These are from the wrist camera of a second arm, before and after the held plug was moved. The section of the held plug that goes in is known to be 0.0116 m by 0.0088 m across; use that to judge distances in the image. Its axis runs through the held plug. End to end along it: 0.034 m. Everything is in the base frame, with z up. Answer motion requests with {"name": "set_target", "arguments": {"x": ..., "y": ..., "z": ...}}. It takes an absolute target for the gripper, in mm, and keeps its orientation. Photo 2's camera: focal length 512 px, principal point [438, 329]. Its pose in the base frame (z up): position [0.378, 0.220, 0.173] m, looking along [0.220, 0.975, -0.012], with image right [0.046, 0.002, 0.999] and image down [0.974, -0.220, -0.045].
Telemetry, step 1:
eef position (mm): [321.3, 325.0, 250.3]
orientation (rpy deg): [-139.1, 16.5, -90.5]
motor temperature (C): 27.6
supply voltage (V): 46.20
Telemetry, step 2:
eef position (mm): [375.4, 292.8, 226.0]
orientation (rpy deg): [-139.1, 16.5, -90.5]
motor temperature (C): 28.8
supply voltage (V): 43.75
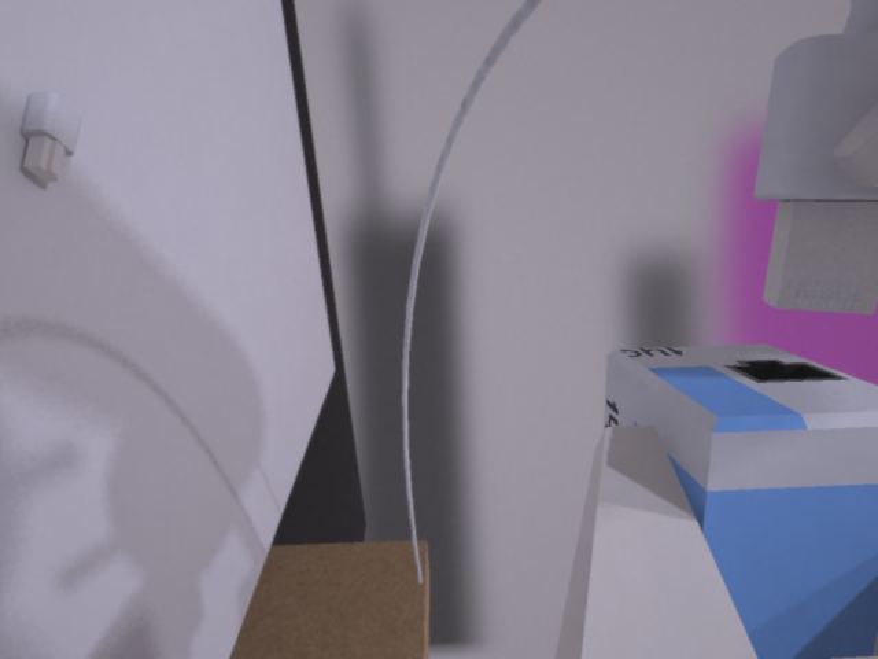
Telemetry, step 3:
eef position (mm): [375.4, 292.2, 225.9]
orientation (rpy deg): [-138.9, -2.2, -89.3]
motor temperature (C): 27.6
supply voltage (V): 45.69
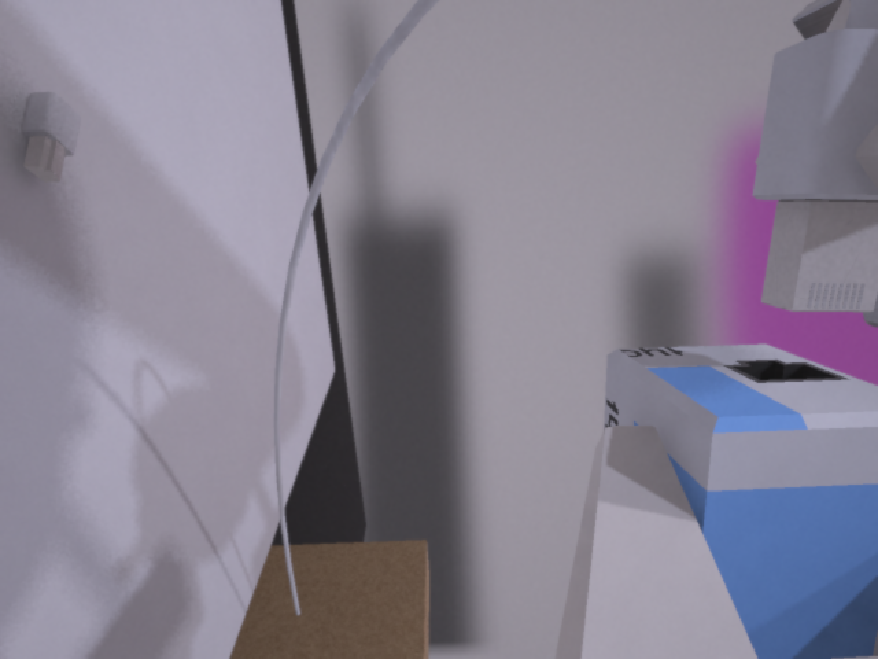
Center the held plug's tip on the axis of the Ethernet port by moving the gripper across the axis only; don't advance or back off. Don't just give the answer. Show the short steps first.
Now at [375.4, 292.2, 225.9]
Move by [0.0, 4.1, -0.5]
x: 375.4 + 0.0 = 375.4
y: 292.2 + 4.1 = 296.3
z: 225.9 - 0.5 = 225.4
So: {"name": "set_target", "arguments": {"x": 375.4, "y": 296.3, "z": 225.4}}
